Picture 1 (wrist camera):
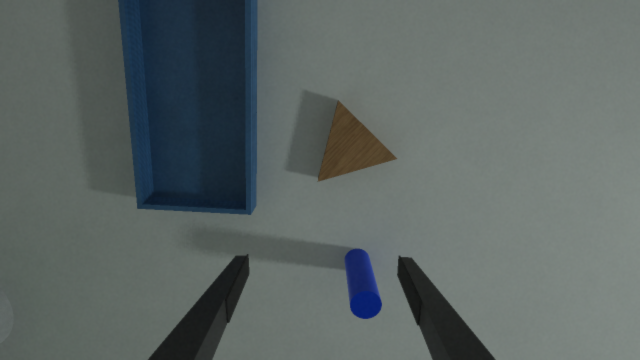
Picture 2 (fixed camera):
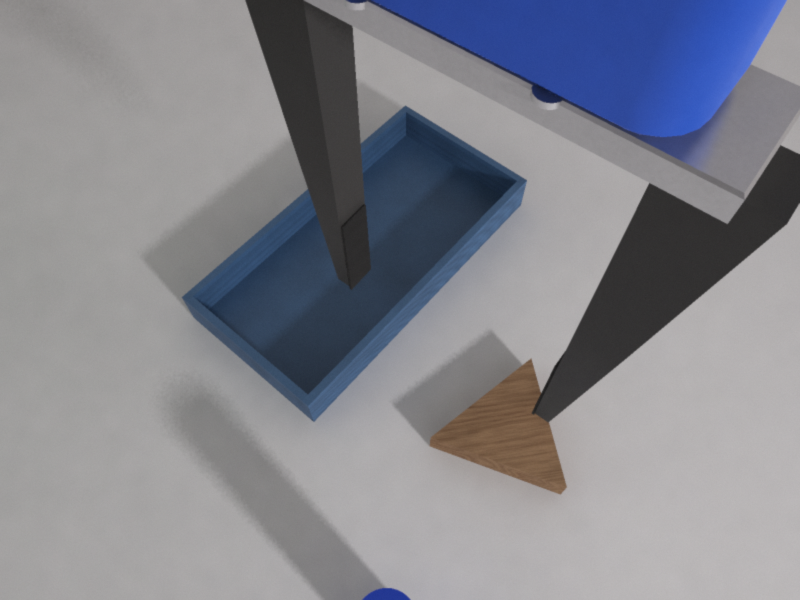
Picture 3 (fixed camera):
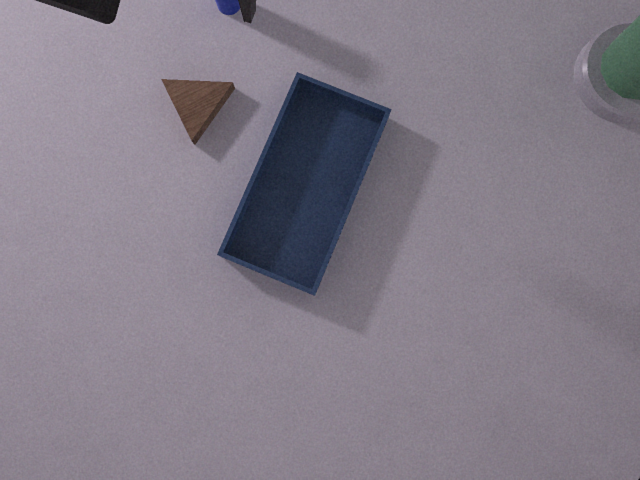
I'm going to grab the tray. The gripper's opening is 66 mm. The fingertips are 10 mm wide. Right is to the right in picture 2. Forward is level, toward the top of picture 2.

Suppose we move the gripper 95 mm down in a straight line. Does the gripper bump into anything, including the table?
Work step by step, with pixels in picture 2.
Path of the gripper's tip: (446, 337) to (433, 435)
Height above the table: 135 mm to 40 mm
Nothing is in the way.
Answer: No.
